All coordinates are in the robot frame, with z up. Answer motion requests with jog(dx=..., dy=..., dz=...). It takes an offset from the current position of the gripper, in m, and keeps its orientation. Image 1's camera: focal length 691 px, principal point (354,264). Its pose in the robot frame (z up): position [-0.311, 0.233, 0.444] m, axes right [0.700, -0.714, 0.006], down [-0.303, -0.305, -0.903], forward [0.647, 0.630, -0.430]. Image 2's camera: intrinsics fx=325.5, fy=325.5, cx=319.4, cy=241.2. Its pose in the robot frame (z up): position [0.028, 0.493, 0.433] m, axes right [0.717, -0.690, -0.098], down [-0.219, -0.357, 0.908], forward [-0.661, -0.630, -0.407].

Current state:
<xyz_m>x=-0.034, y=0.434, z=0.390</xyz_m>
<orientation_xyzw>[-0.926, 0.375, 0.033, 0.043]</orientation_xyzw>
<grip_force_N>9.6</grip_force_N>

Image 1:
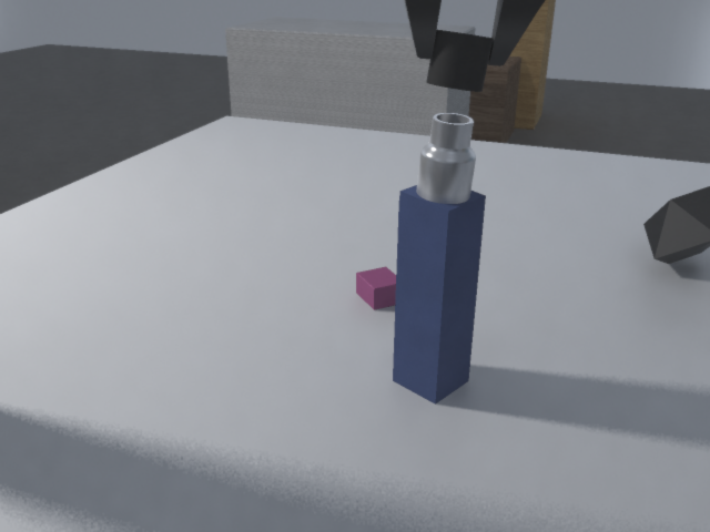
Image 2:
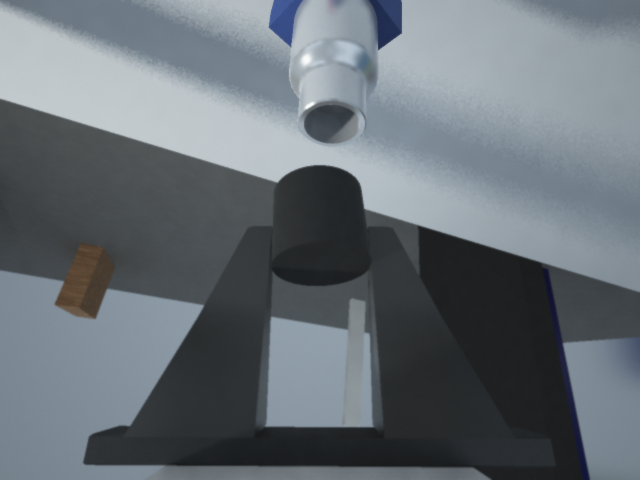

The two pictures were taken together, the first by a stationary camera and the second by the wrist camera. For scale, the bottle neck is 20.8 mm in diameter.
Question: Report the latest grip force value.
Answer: 9.6 N

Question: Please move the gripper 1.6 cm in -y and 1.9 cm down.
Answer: jog(dx=0.000, dy=-0.016, dz=-0.019)

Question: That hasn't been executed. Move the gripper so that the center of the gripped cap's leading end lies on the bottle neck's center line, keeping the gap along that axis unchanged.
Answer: jog(dx=0.010, dy=0.005, dz=0.000)
